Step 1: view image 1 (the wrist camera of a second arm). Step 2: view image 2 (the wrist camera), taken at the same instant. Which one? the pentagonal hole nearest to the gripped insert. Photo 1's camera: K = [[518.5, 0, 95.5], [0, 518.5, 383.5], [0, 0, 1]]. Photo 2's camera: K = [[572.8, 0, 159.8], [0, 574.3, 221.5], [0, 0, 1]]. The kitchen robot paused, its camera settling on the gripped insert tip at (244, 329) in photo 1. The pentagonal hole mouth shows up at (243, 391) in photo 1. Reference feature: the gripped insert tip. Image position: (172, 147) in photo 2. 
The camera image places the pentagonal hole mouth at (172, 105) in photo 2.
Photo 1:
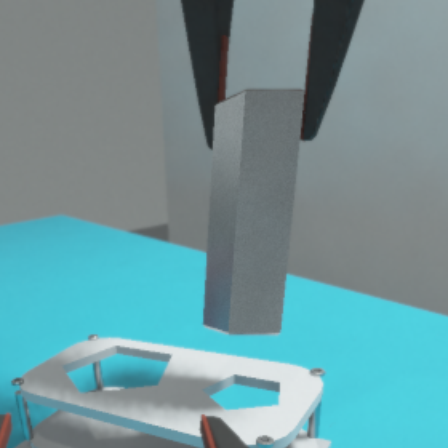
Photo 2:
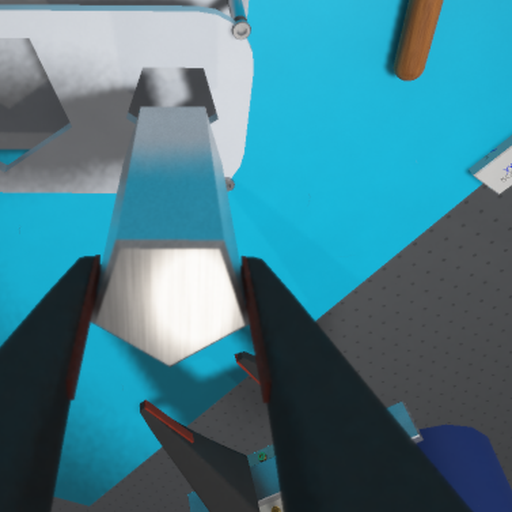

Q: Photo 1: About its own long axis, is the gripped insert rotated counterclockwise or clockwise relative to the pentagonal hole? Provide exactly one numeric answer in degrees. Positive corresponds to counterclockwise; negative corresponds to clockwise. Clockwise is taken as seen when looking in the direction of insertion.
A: +1

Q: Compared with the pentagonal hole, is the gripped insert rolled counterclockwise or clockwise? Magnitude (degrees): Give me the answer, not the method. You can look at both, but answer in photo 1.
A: Counterclockwise, 1°

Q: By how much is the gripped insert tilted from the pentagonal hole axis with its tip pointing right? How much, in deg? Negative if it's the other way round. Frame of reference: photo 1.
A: -4

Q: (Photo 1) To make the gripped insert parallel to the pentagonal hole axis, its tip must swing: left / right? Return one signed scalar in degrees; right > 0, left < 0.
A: +4

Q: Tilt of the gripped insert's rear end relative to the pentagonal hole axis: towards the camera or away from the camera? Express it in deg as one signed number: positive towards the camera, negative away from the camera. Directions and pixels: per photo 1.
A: -12

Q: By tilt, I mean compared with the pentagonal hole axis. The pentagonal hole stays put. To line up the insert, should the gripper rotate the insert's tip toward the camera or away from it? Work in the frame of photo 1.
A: Rotate the tip 12° away from the camera.

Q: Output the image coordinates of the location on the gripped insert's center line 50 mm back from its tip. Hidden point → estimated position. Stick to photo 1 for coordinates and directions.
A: (255, 196)

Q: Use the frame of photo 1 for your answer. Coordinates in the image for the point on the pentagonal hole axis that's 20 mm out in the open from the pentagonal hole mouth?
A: (244, 347)

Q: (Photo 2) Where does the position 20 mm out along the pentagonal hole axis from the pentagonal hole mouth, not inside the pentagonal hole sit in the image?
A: (172, 135)

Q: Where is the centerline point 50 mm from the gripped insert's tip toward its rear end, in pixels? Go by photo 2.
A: (171, 222)

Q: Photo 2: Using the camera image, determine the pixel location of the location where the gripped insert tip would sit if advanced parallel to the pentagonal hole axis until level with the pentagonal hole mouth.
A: (172, 104)

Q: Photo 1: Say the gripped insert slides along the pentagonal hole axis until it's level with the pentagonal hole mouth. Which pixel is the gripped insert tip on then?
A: (244, 391)

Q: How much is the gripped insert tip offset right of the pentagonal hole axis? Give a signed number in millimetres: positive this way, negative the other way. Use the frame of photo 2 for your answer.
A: 0.0
